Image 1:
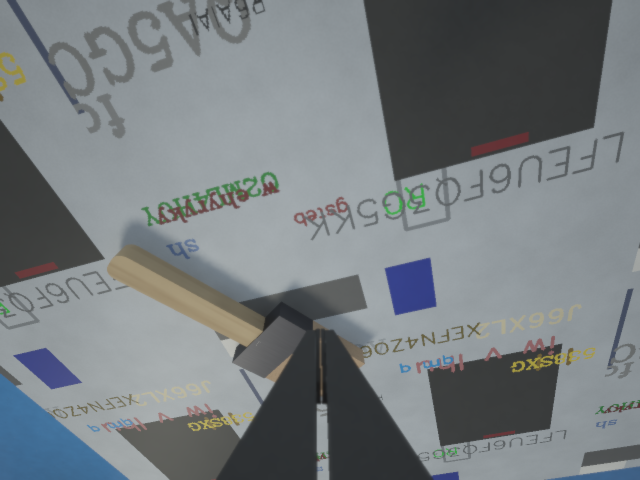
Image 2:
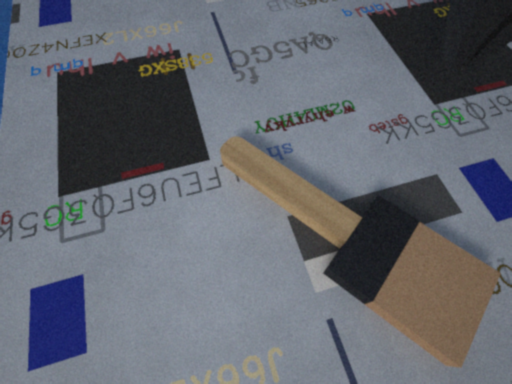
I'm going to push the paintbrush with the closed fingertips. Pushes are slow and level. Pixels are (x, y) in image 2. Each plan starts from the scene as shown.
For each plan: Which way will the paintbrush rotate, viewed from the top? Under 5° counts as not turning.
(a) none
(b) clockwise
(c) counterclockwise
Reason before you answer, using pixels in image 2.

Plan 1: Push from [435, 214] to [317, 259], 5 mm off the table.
Center of mass: [360, 240]
Looking along the push, its line passes 1 mm left of the center of mass.
The fingertip meets that side 31° from head-on, so it slides along it, and the force ends up left of the center of mass.
That turns it clockwise.
Answer: b

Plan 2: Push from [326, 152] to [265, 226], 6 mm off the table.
Center of mass: [360, 240]
Looking along the push, its line passes 47 mm right of the center of mass.
Pushing on the right turns it counterclockwise.
Answer: c

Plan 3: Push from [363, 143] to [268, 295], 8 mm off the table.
Center of mass: [360, 240]
Looking along the push, its line passes 27 mm right of the center of mass.
Pushing on the right turns it counterclockwise.
Answer: c

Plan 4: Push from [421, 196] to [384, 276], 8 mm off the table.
Center of mass: [360, 240]
Looking along the push, its line passes 18 mm left of the center of mass.
Pushing on the left turns it clockwise.
Answer: b

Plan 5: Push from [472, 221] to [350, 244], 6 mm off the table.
Center of mass: [360, 240]
Looking along the push, its line passes 1 mm left of the center of mass.
The fingertip meets that side 41° from head-on, so it slides along it, and the force ends up left of the center of mass.
That turns it clockwise.
Answer: b
